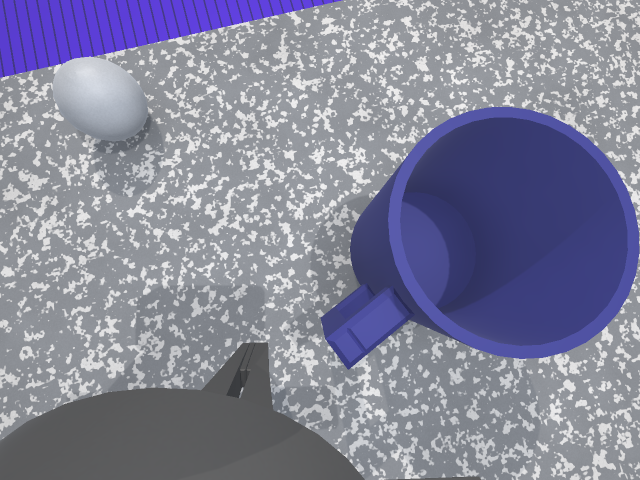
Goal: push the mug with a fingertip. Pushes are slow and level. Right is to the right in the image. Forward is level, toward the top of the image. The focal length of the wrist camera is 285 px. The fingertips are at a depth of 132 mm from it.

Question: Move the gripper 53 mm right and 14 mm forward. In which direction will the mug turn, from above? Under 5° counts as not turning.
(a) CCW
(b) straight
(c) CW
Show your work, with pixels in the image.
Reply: The push goes from (256, 350) to (368, 318).
In the image, it goes mostly right.
The center of mass is at (431, 252). Projected to the push's height, it's at (423, 253).
The push's line passes below the center of mass.
Pushing right, below the center of mass, turns it counterclockwise.
Answer: a
